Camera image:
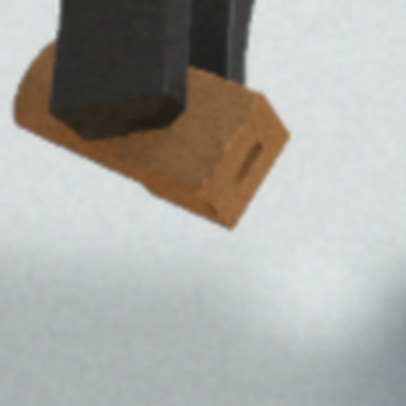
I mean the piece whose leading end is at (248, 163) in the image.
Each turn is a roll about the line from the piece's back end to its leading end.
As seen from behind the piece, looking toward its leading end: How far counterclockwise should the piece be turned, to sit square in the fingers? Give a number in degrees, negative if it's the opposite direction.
-8
